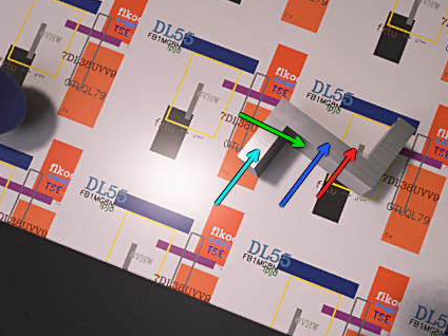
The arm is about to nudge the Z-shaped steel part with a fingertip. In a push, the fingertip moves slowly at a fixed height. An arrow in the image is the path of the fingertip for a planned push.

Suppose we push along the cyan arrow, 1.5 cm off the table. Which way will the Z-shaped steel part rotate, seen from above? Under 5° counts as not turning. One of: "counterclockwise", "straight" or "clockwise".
clockwise
